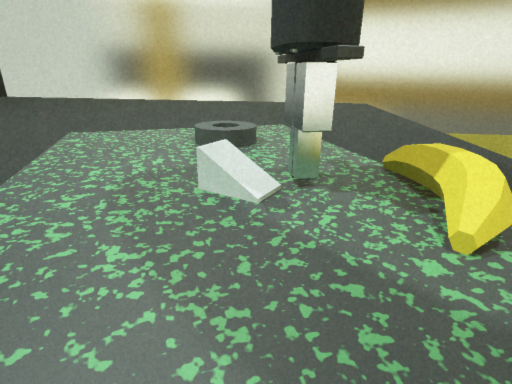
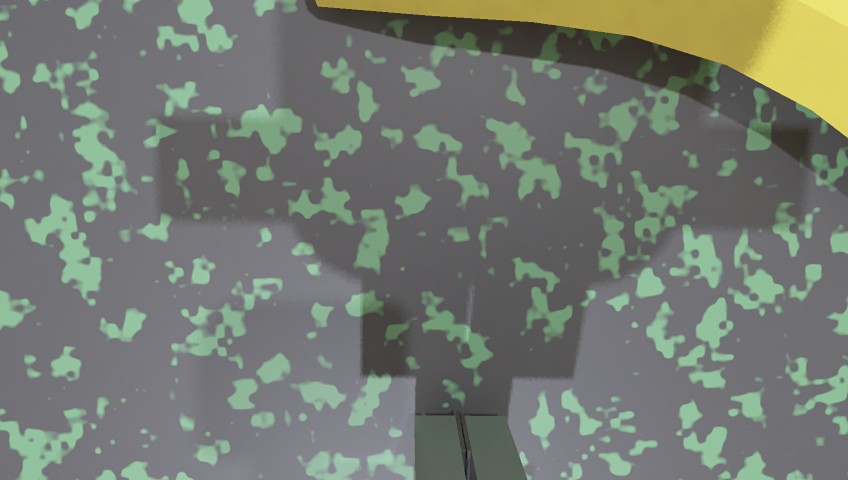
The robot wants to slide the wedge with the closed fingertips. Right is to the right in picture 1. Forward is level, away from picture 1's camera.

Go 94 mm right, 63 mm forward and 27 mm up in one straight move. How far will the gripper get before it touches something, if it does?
All the way
